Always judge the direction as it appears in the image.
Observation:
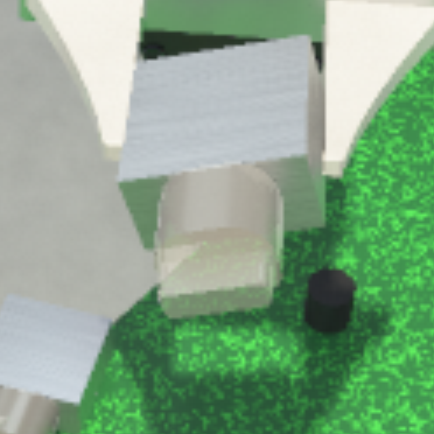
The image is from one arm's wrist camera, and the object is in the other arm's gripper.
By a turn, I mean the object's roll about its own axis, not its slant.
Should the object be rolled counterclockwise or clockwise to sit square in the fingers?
clockwise
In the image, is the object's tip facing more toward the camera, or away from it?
toward
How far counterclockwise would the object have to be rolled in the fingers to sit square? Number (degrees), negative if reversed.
-17
